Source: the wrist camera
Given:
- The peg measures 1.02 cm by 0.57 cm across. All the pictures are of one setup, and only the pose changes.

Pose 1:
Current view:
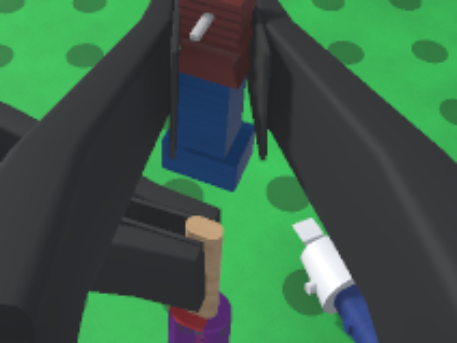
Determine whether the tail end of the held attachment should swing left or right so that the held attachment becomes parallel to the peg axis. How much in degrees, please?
0.5° left

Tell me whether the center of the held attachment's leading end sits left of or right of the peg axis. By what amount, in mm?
0.1 mm left

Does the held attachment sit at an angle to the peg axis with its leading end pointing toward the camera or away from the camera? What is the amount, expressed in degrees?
0.2° away

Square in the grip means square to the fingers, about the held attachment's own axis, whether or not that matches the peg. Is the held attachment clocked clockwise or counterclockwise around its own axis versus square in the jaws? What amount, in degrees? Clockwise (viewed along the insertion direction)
22.1° clockwise

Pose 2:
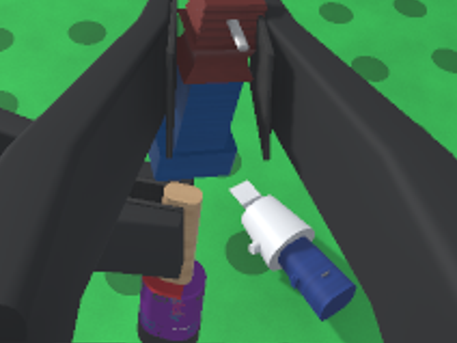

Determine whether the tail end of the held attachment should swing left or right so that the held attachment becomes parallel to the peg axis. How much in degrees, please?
6.0° left

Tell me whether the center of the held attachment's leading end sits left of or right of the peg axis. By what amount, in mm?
0.2 mm left

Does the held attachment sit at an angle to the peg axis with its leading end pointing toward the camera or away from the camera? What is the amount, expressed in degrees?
1.1° away

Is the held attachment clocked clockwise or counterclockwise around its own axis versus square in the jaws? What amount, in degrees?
14.5° counterclockwise

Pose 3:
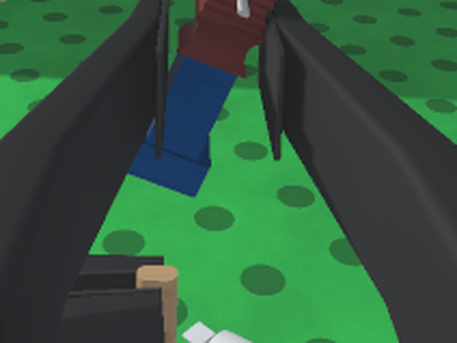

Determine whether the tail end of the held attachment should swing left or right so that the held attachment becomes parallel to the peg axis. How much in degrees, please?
21.5° left

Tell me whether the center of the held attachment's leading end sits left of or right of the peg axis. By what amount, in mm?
0.2 mm left

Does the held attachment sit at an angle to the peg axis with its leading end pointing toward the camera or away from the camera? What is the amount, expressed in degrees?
1.7° away

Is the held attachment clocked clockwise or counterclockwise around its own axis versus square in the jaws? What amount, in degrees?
0.1° clockwise

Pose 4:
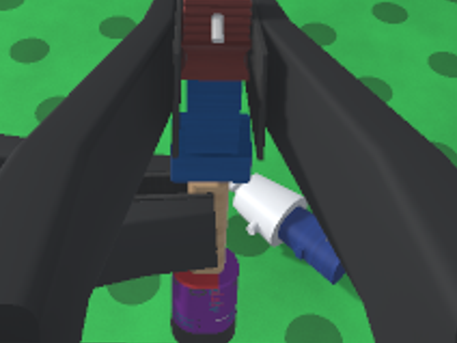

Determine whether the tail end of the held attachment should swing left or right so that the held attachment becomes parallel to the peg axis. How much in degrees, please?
0.0°

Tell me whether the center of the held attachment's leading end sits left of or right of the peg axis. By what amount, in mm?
0.0 mm

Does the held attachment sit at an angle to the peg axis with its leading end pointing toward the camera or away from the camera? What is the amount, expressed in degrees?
0.0°

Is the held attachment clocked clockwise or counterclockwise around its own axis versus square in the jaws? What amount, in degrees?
0.0°

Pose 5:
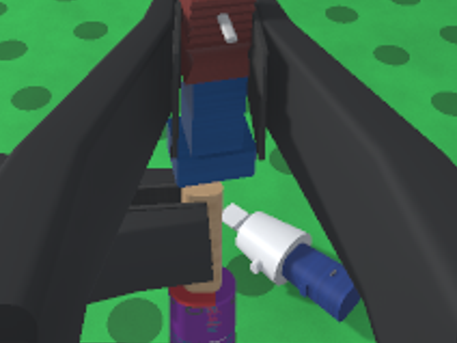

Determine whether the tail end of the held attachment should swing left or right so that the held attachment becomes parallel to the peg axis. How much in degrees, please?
1.5° left

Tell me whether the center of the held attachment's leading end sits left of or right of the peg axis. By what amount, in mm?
1.8 mm right

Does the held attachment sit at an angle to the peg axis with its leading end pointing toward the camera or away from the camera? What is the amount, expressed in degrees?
5.4° away

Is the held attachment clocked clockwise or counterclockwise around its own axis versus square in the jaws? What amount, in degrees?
12.6° counterclockwise

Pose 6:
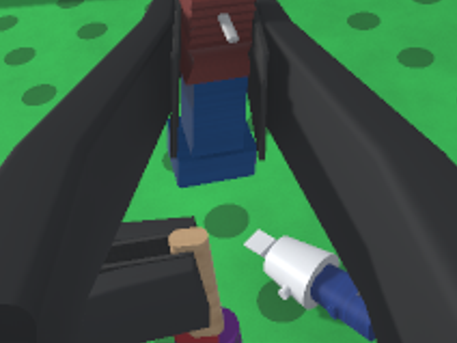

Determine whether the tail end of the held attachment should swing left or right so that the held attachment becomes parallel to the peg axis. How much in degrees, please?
8.5° left

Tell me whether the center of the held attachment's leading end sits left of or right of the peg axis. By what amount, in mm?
8.9 mm right

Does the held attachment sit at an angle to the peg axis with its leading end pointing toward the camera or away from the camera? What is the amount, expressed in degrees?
7.1° away

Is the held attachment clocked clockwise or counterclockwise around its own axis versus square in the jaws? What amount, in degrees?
13.8° counterclockwise

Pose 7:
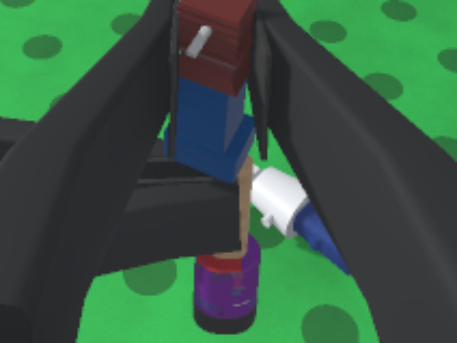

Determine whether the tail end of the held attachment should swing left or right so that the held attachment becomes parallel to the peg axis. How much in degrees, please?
0.9° left

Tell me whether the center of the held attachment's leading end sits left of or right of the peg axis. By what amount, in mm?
6.3 mm left

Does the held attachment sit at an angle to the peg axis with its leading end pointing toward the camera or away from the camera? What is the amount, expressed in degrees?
8.7° away

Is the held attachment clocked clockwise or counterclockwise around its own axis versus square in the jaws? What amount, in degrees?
24.8° clockwise
